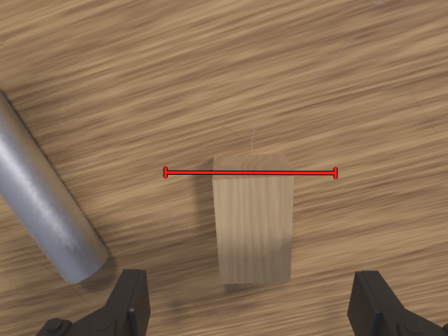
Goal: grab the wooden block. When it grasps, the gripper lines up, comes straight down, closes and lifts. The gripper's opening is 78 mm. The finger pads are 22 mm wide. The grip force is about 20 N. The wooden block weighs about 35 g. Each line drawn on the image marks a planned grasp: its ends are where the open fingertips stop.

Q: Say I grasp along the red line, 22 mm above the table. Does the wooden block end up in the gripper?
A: Yes.
